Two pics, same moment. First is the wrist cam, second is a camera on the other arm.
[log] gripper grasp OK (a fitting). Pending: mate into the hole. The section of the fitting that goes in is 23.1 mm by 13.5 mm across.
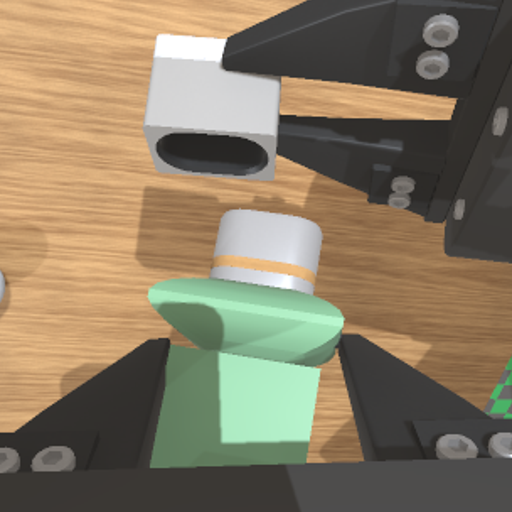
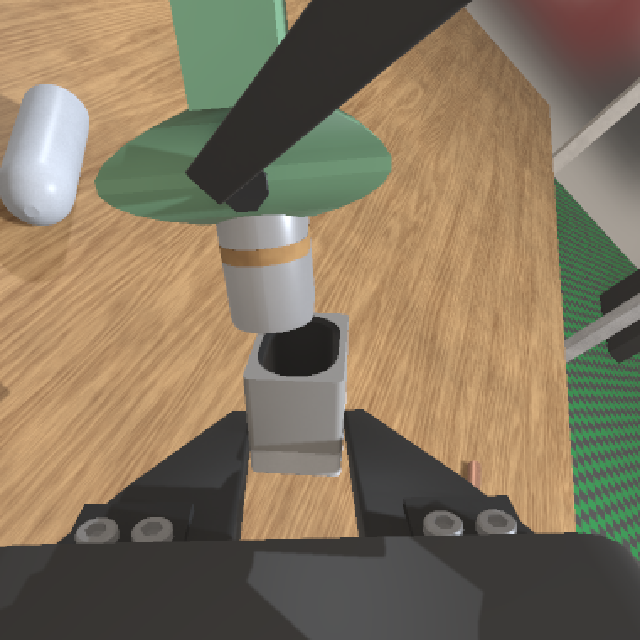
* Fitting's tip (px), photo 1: (272, 223)
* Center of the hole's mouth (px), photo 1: (212, 155)
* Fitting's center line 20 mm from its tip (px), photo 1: (256, 310)
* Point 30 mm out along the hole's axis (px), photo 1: (198, 279)
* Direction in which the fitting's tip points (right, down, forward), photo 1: [0.17, -0.97, 0.19]
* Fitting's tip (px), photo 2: (275, 309)
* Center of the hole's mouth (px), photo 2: (300, 343)
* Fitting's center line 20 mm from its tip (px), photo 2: (260, 184)
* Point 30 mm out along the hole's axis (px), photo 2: (296, 193)
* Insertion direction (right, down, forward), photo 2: [0.00, 0.82, 0.58]
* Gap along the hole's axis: 15 mm
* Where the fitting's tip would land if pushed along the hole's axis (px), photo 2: (279, 381)
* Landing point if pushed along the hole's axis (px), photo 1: (276, 165)
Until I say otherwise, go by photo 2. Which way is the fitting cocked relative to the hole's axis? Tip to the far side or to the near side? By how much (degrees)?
Near side, 6 degrees
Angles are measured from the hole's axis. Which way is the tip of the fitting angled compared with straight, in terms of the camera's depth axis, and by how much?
Toward the camera, 6°
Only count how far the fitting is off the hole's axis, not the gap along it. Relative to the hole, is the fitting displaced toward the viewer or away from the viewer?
Toward the viewer
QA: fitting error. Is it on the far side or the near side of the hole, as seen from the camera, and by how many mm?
Near side, 14 mm
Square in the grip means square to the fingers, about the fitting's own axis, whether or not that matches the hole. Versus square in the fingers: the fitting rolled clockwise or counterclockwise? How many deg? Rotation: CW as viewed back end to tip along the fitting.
Counterclockwise, 5 degrees
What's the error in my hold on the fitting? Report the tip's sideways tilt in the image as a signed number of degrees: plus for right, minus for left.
4°
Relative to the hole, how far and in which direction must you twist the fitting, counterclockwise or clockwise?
Twist it 5° clockwise.
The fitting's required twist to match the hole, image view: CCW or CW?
CW
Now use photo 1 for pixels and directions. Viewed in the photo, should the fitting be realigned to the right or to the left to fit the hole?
Left
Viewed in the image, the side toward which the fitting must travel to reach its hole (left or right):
Left
